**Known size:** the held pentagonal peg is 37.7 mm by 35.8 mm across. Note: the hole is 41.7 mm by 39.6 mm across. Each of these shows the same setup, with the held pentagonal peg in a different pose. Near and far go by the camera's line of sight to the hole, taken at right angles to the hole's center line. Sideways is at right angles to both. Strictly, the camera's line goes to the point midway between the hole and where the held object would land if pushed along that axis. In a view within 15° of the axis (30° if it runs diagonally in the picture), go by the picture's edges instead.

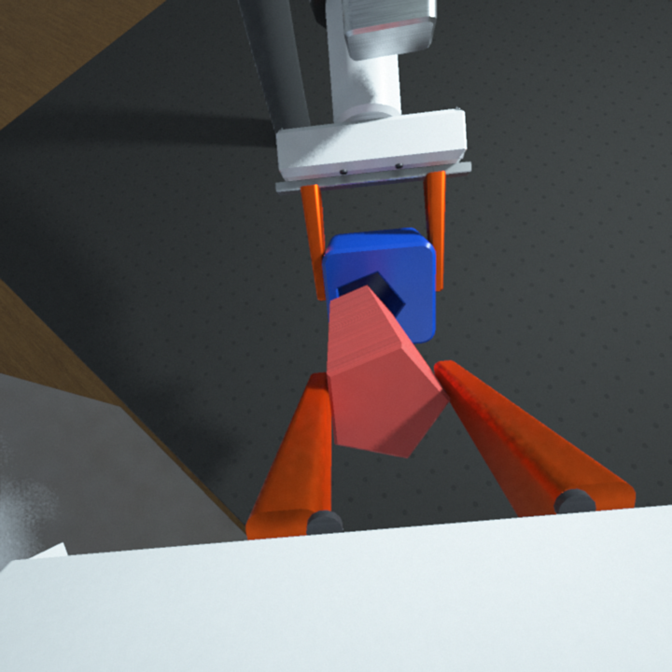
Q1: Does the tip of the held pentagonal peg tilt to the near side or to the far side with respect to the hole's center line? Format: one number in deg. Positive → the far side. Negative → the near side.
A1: +7.9
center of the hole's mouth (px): (368, 306)
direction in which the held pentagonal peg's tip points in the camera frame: [-0.01, -0.27, 0.96]
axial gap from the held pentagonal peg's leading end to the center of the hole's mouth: 0.9 cm

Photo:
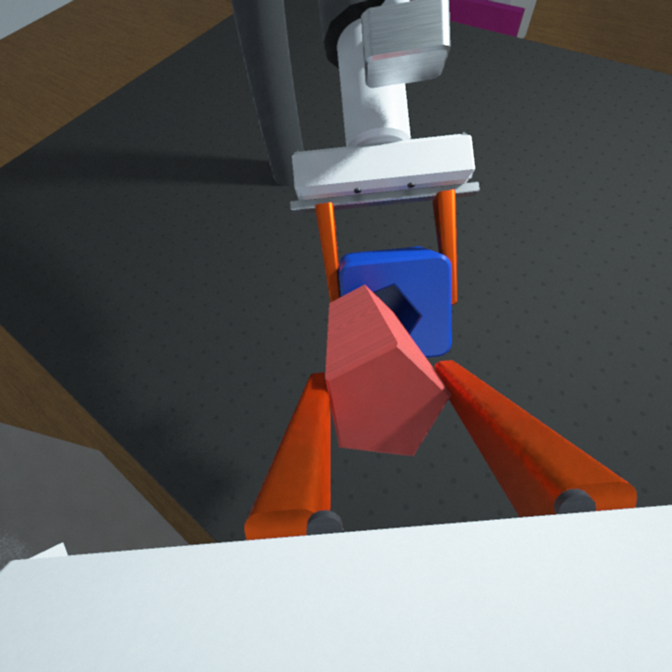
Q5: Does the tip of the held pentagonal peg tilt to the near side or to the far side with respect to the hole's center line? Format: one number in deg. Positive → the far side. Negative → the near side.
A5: +1.5
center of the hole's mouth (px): (385, 319)
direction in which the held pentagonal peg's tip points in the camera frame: [-0.01, -0.27, 0.96]
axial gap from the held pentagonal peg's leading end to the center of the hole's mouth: 0.6 cm

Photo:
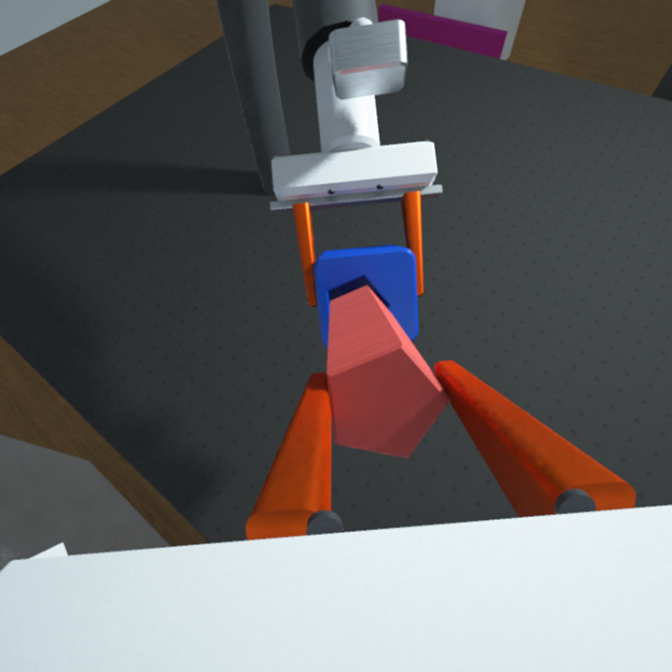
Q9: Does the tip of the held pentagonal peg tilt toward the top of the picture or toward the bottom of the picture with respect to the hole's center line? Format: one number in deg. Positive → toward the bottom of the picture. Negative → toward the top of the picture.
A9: 0.0
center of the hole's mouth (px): (356, 308)
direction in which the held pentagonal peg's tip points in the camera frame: [-0.01, -0.27, 0.96]
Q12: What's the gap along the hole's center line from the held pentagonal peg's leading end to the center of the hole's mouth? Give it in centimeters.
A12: Hard to tell from nearly end-on: roughly 1.2 to 3.8 cm. A side view would help.

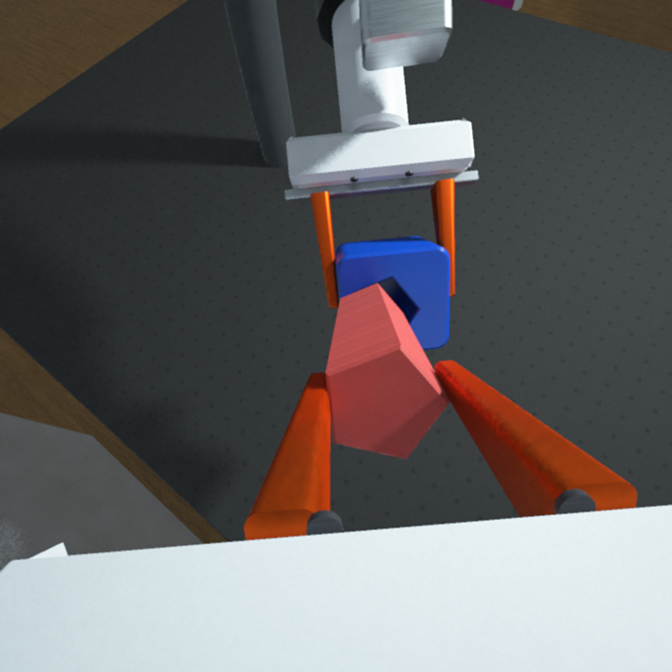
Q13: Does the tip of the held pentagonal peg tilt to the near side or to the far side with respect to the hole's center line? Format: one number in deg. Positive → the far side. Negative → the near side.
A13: +5.1
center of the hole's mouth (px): (382, 312)
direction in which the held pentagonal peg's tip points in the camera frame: [0.05, -0.29, 0.96]
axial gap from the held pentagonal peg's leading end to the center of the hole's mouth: 0.5 cm

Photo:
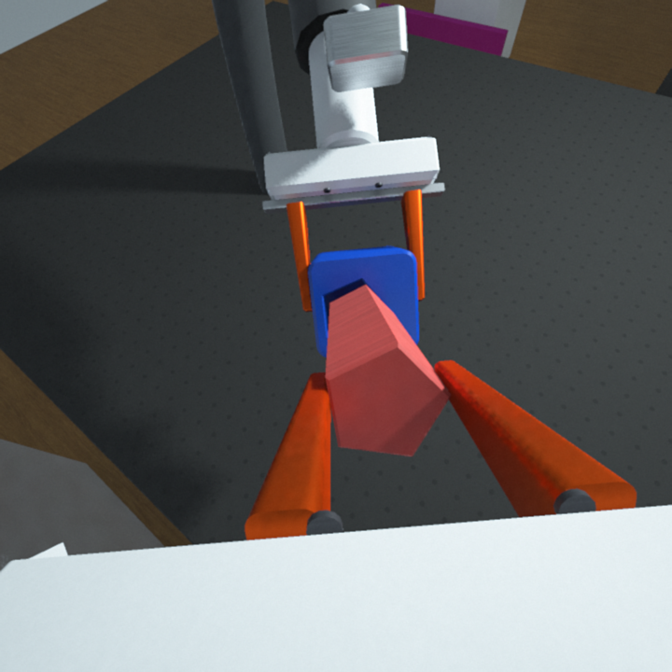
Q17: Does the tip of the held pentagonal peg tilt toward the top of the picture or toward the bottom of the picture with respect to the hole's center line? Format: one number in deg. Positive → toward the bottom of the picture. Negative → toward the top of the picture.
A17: 0.0
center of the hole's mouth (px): (353, 313)
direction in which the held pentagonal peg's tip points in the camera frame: [0.00, -0.27, 0.96]
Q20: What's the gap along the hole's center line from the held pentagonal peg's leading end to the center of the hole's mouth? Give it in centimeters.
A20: Hard to tell from nearly end-on: roughly 0 to 2.3 cm. A side view would help.

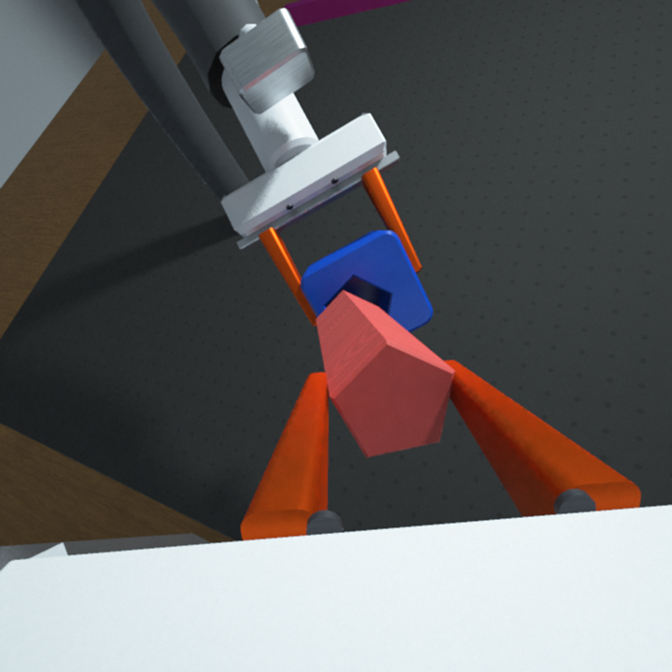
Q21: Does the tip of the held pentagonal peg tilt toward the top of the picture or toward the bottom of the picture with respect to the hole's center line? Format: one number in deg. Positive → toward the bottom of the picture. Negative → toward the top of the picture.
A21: +1.6
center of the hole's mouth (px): (359, 310)
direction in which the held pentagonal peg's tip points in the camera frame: [-0.09, -0.24, 0.97]
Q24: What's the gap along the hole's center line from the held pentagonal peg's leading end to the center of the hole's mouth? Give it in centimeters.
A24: Hard to tell from nearly end-on: roughly 0 to 2.2 cm. A side view would help.

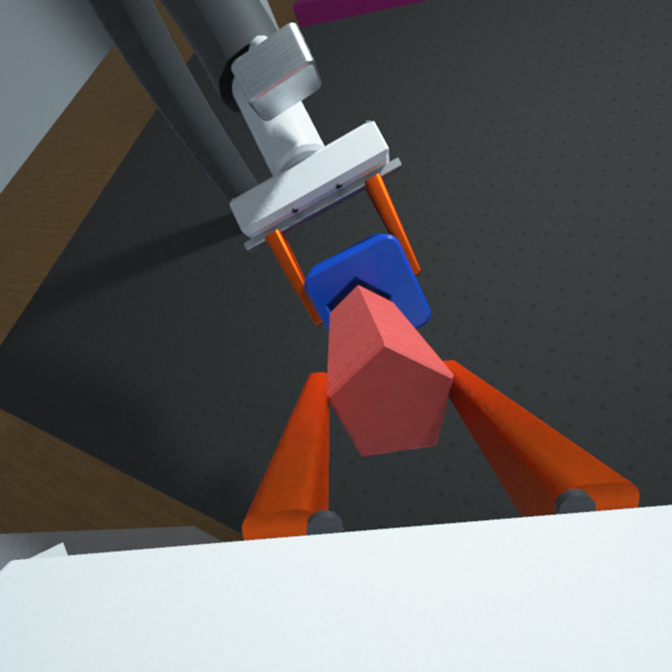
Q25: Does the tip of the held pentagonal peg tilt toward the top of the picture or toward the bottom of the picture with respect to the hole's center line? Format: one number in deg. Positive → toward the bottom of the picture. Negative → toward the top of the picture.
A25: +0.2
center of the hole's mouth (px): (360, 311)
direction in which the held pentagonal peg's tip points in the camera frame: [-0.01, -0.27, 0.96]
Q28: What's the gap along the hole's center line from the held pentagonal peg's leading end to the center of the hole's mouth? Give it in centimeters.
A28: Hard to tell from nearly end-on: roughly 0.6 to 3.2 cm. A side view would help.

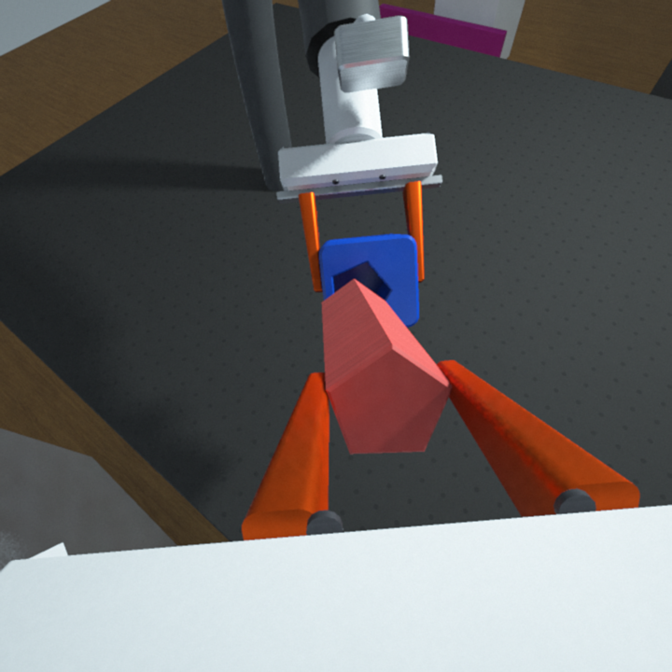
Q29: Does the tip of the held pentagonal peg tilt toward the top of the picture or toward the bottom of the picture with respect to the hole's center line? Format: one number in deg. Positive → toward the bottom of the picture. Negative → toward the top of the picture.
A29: -1.9
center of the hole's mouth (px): (359, 293)
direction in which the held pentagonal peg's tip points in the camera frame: [-0.05, -0.31, 0.95]
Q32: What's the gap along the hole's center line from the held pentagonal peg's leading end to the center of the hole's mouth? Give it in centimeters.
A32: Hard to tell from nearly end-on: roughly 2.5 to 5.2 cm. A side view would help.
